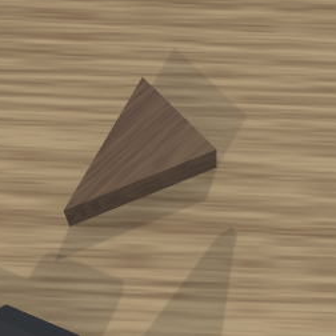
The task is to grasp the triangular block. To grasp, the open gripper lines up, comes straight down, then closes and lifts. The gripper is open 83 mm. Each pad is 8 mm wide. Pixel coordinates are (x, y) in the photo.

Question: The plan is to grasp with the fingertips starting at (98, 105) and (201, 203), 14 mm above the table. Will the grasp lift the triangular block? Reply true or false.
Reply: true
